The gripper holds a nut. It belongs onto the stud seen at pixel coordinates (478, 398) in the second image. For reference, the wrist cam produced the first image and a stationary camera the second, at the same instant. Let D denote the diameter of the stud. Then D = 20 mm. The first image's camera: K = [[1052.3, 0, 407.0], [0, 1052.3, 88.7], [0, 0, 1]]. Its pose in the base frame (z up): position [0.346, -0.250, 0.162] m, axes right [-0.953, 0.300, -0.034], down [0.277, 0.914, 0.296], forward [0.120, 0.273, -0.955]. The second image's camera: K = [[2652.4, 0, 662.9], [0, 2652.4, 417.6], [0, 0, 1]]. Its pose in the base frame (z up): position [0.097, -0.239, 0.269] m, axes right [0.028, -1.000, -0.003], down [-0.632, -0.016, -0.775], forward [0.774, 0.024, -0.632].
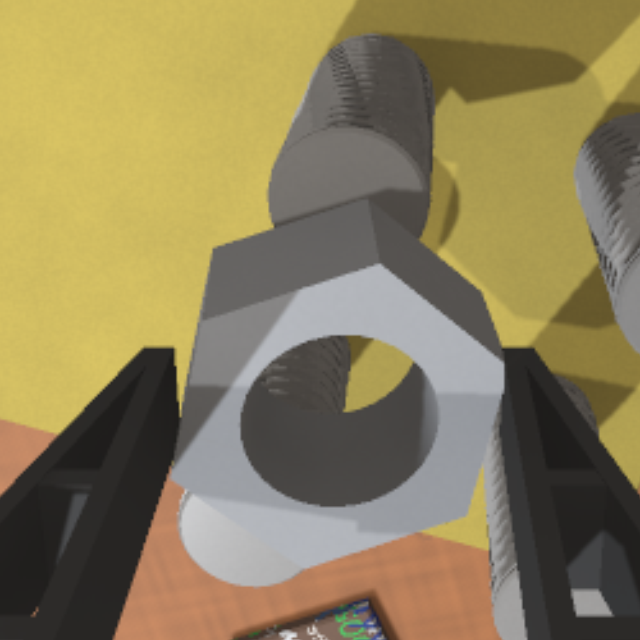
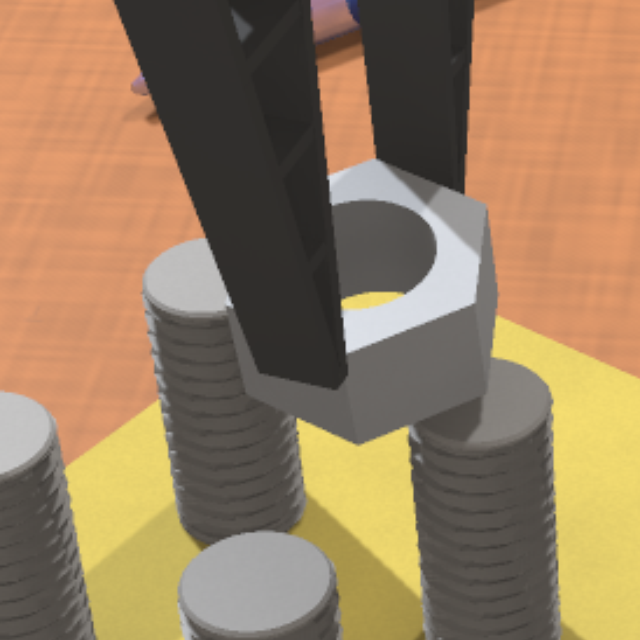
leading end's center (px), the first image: (333, 338)
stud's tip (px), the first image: (348, 204)
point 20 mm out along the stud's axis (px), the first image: (330, 285)
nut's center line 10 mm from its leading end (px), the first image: (337, 385)
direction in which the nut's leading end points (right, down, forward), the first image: [-0.11, -0.29, 0.95]
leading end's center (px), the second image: (374, 345)
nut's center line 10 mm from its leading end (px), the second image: (364, 292)
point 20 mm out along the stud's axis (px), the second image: (471, 277)
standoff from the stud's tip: 0.0039 m
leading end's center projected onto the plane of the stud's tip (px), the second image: (376, 368)
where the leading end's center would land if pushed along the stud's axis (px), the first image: (336, 322)
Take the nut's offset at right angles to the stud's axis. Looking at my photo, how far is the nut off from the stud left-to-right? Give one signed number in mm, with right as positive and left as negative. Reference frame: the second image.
-13.3 mm
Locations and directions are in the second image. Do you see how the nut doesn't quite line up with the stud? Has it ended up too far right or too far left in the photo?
It's ended up too far left.
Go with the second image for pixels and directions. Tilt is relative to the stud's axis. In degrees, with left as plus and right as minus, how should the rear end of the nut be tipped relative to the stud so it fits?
-3°
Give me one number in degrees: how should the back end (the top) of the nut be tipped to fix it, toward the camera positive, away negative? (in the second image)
-8°
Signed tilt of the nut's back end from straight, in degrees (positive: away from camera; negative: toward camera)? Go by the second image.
-8°
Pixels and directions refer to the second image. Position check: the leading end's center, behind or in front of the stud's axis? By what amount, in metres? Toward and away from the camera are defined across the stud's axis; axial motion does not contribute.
0.0083 m behind
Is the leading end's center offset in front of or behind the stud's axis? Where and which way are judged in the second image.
behind
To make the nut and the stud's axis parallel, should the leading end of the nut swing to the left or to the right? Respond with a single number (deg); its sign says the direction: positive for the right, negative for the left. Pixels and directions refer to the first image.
8
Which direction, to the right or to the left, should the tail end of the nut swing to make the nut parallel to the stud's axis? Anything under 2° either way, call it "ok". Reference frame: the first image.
left
